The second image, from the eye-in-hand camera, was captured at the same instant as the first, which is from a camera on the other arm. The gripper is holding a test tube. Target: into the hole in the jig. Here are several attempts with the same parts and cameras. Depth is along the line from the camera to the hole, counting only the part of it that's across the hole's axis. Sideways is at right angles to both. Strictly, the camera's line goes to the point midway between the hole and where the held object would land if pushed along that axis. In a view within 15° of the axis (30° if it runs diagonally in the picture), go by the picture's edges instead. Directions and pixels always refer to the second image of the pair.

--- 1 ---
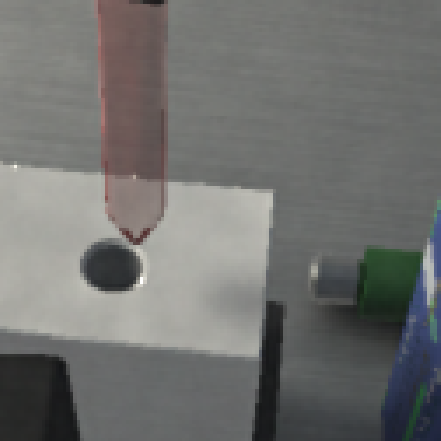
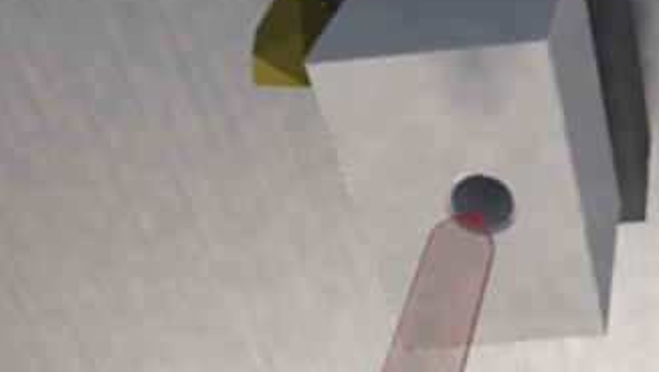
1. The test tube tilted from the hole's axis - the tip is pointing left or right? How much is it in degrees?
0°

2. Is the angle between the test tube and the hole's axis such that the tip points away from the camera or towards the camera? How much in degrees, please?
0°

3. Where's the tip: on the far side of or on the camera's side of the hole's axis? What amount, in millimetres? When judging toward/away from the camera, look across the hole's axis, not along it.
Camera's side, 4 mm

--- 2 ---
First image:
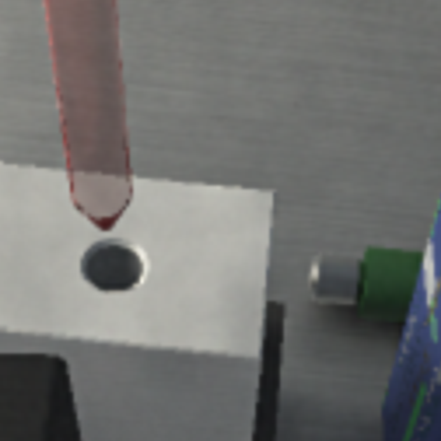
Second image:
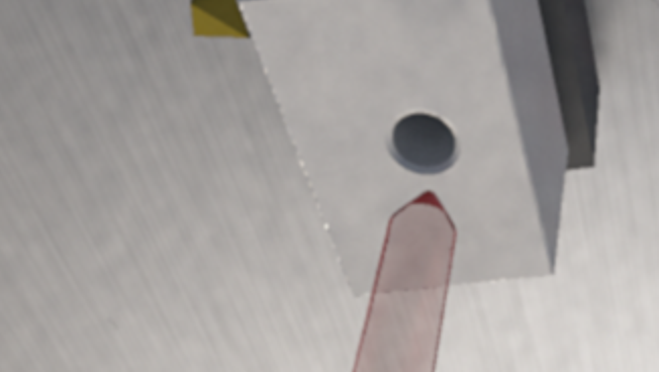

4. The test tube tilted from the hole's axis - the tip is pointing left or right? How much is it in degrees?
Left, 3°

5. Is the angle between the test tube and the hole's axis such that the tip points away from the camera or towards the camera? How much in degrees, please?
Towards, 1°

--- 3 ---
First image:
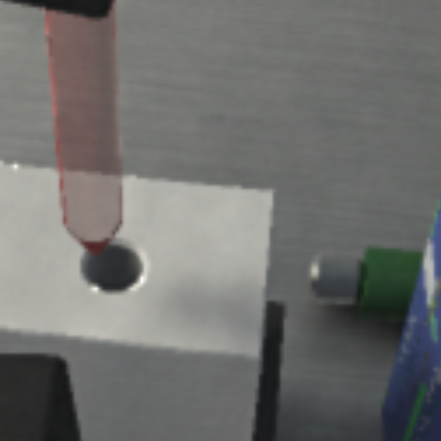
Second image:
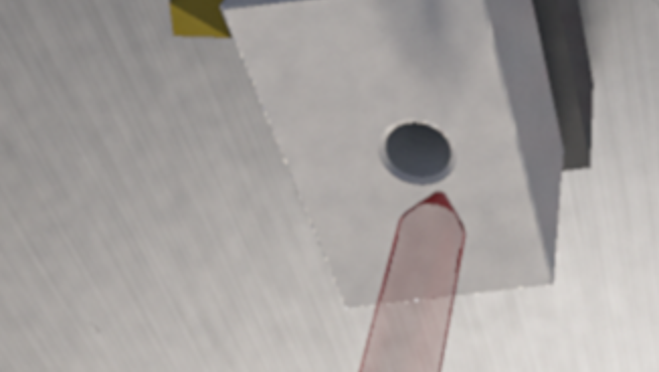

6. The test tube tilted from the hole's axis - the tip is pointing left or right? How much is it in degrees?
0°

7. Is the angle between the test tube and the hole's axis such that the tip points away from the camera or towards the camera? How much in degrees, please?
0°

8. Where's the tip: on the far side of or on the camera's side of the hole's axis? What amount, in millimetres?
0 mm

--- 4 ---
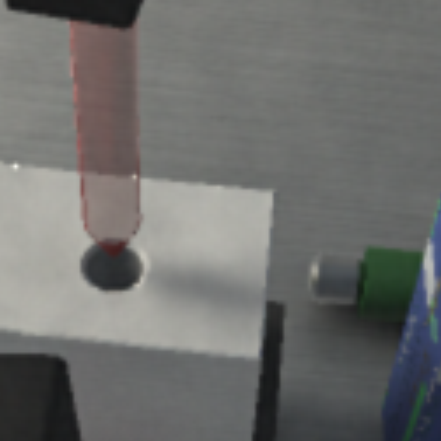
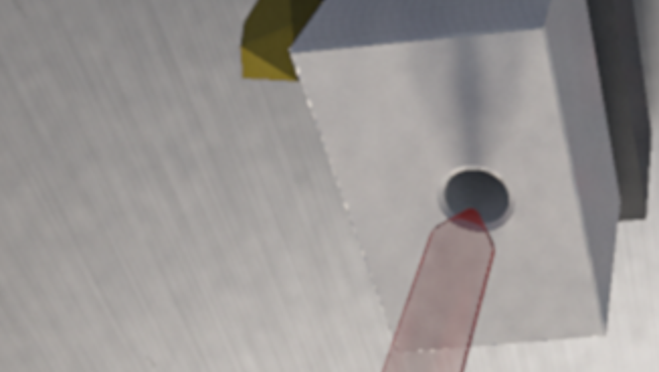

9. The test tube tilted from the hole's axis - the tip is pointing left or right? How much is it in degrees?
0°

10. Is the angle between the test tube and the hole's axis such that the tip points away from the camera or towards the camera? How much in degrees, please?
0°

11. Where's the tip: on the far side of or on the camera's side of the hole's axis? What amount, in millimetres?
0 mm
